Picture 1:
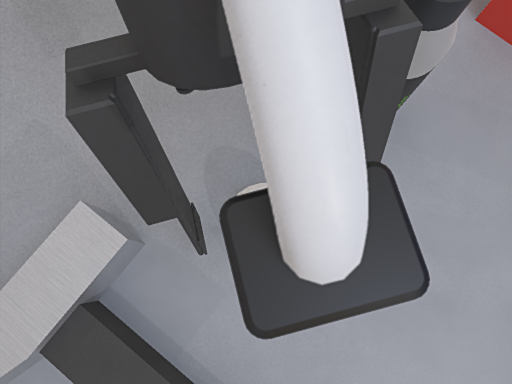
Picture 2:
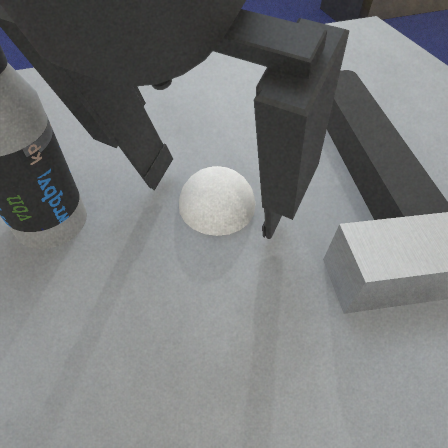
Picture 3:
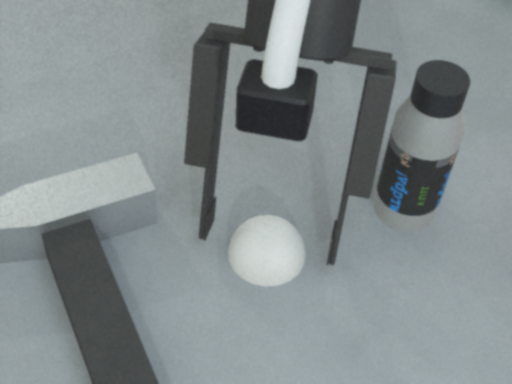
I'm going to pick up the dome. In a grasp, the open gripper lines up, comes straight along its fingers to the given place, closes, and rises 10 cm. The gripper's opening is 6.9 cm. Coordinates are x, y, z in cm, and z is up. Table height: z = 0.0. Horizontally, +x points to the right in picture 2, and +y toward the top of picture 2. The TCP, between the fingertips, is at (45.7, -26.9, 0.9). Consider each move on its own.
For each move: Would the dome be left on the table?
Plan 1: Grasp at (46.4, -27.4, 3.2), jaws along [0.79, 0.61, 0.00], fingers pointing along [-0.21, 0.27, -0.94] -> Yes.
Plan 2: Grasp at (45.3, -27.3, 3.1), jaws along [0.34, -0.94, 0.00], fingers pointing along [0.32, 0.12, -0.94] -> Yes.
